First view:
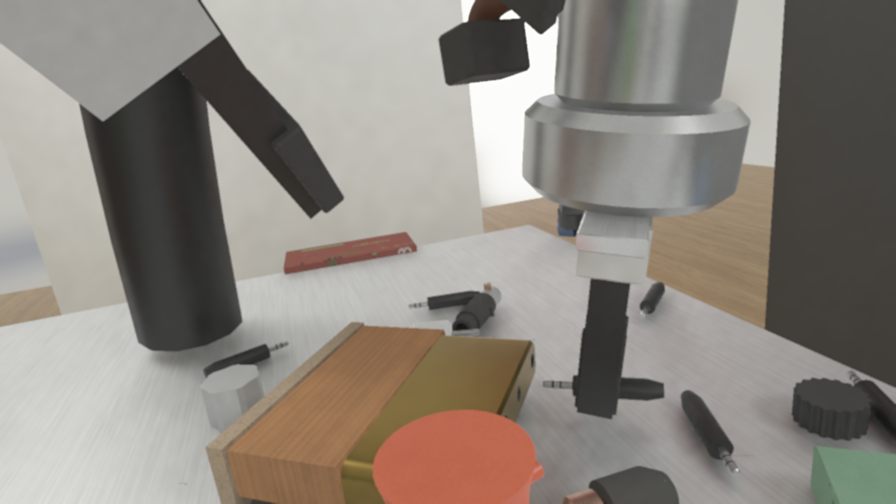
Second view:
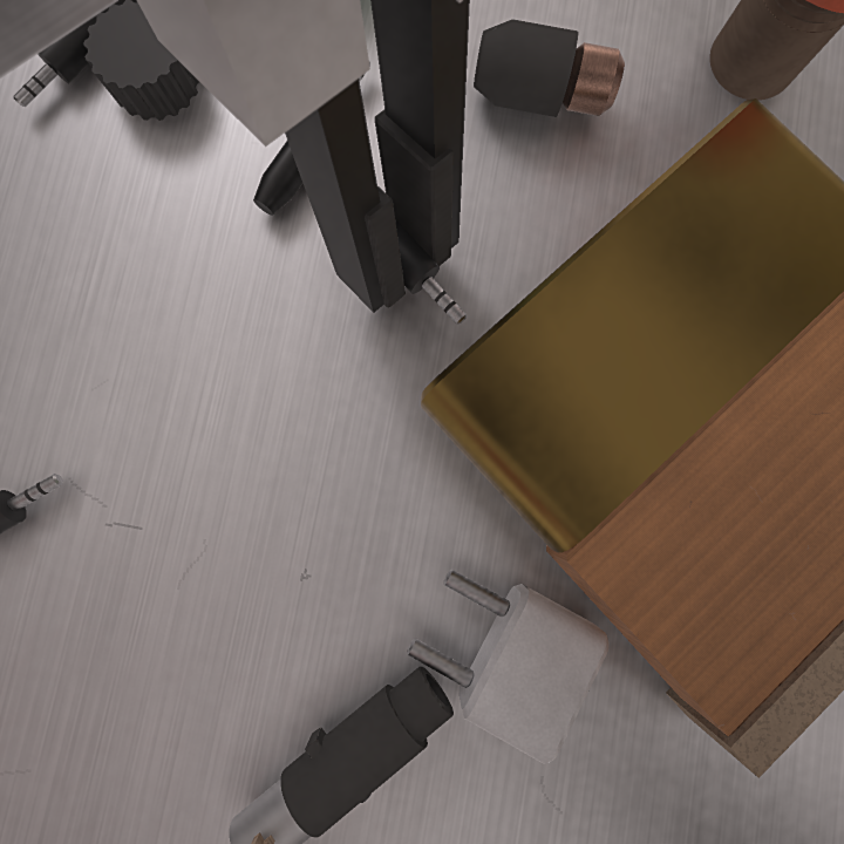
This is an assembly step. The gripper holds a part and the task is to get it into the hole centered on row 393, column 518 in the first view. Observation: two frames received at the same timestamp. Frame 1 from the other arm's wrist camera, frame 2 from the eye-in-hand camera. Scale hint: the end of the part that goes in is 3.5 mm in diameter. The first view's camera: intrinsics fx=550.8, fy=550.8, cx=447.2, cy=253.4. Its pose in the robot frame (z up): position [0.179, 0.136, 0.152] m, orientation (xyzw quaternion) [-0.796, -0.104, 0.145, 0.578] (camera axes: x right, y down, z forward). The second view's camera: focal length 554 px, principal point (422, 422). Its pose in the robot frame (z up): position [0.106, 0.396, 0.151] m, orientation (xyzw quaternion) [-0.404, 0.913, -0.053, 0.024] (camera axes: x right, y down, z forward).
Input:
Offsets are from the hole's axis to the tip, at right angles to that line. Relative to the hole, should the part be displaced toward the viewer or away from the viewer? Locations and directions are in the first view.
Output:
Toward the viewer
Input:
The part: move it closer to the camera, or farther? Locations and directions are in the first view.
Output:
Closer
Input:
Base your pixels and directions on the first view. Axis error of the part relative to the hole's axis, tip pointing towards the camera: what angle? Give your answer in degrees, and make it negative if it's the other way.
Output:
-1
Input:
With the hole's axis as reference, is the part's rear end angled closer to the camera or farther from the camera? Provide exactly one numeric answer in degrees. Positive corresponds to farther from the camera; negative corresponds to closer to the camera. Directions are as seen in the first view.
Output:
-1
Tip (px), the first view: (543, 383)
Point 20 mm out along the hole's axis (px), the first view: (564, 398)
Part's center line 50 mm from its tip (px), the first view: (657, 390)
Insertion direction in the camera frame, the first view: [-0.94, 0.00, 0.35]
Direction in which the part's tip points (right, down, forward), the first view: [-0.93, 0.03, 0.36]
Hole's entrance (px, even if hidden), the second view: (534, 294)
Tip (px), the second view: (462, 320)
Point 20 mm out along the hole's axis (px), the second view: (479, 237)
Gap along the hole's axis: 7.7 mm
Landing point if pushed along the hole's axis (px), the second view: (483, 342)
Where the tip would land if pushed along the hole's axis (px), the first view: (527, 382)
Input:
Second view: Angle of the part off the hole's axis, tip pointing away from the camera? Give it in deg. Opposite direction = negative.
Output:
2
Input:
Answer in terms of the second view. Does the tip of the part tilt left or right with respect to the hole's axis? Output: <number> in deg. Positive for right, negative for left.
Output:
-1
